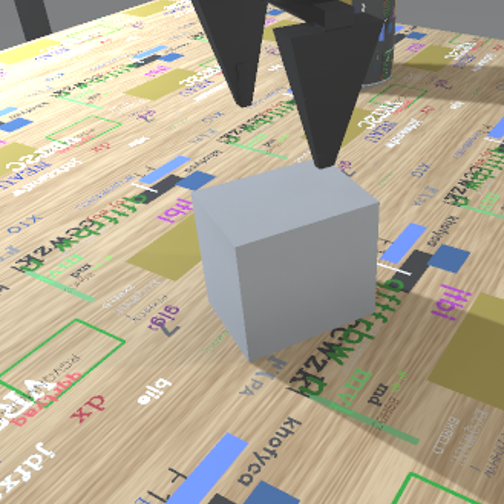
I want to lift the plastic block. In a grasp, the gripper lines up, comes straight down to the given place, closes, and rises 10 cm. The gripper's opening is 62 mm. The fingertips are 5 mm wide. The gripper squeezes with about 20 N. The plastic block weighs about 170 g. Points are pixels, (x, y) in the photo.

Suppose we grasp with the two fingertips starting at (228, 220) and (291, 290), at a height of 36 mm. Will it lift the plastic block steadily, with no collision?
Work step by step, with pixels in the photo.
Way in: clear.
The fingers overlap it by 25 mm from their tips.
Width at the pads: 47 mm
Once gripped, the pads press on it head-on.
Weight: about 170 g
Center of mass: (287, 255), 13 mm horizontally from the middle of where it's gripped
The pads can hold that.
Answer: Yes.
